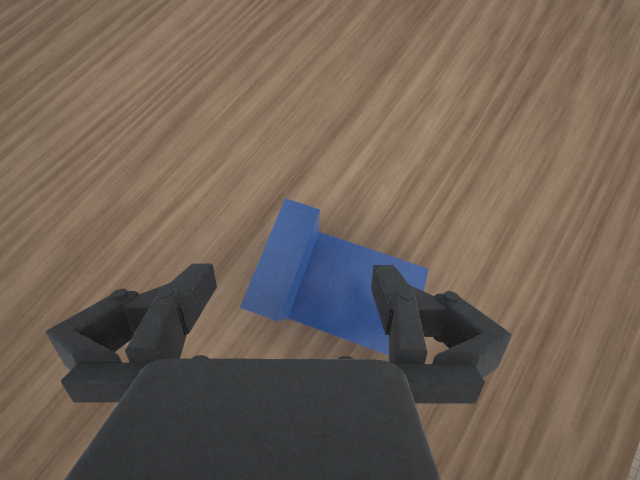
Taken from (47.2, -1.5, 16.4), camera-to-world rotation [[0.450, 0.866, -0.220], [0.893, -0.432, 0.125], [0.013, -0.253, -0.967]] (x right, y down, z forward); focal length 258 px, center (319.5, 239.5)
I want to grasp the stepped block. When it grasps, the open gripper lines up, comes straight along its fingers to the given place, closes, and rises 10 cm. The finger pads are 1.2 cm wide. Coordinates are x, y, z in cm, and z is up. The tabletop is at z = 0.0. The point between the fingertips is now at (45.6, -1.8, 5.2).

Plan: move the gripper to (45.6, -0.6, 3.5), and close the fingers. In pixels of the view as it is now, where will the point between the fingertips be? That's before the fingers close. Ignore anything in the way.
(317, 268)

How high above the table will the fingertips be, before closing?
3.5 cm

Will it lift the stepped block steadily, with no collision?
Yes
